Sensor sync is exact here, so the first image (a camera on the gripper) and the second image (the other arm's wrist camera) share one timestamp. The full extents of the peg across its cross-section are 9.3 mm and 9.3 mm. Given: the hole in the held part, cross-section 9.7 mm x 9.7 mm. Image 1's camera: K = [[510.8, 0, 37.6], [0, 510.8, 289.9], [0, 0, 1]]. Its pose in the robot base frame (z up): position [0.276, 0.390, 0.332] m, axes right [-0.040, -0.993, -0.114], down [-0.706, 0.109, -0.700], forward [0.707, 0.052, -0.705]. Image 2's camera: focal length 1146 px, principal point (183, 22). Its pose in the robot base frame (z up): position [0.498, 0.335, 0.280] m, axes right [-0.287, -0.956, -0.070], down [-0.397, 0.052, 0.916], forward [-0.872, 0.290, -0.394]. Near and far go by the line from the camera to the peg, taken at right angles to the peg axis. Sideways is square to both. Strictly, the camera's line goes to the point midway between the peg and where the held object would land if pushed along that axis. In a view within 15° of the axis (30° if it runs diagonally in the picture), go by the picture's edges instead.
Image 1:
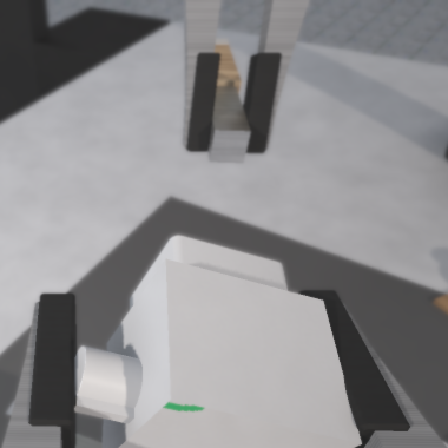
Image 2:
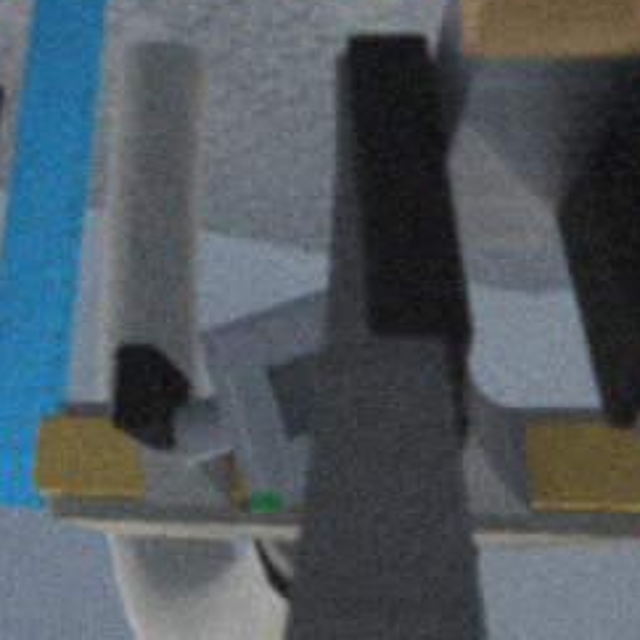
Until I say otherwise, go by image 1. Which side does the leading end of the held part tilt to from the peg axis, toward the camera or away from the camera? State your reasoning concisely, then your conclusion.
If it were straight, the held part would be seen about 39° from end-on
It's seen about 51° from end-on
Its back end leans 51 - 39 = 12° away from the camera, so its leading end points toward the camera
=> Toward
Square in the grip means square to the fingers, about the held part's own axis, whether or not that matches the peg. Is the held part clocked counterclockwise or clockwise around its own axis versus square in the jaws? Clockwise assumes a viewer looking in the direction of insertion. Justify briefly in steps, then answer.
Across its leading end, its midline runs from (148, 269) to (252, 296)
Square in the fingers, that would run from (144, 280) to (259, 285)
So it's rolled about 18° clockwise
=> Clockwise
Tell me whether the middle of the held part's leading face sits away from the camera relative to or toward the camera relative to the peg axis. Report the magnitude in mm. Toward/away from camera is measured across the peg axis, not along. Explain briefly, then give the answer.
Image 1: leading end at (200, 282), peg at (229, 147)
Image 2: leading end at (311, 392), peg at (471, 192)
Let g be the gap along the axis, d the offset away from image 1's camera, and s the offset to the right in image 1
s ≈ -10.3 mm
In image 1 it looks 21.8 mm out along the axis: 0.43 g + 0.9 d + 0.07 s = 21.8
In image 2 it looks 32.6 mm out along the axis: 0.39 g - 0.91 d - 0.13 s = 32.6
Solving: g = 65.5 mm, d = -6.3 mm
=> Toward, 6.3 mm
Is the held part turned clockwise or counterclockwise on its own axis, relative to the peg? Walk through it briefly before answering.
Across its leading end, its midline runs from (148, 269) to (252, 296)
Matched to the peg, that would run from (144, 280) to (259, 285)
So it's rolled about 18° clockwise
=> Clockwise
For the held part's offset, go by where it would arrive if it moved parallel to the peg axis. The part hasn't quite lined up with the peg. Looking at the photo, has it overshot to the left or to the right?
It has overshot to the left.
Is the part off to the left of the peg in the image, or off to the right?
It's off to the left.
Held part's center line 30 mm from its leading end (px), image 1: (215, 442)
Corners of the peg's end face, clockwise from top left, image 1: (214, 130), (250, 131), (243, 163), (209, 162)
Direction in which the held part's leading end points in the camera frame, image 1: [0.12, -0.79, 0.61]
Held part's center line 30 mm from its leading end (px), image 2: (313, 391)
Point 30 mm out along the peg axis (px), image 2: (429, 294)
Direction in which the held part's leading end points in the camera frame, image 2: [-0.12, -0.30, -0.95]
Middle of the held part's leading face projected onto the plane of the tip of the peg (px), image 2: (331, 227)
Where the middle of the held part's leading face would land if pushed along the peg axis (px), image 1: (187, 135)
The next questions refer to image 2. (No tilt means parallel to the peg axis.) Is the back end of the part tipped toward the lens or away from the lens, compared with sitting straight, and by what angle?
Away from the lens, 12°
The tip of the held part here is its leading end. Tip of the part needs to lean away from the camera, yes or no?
Yes
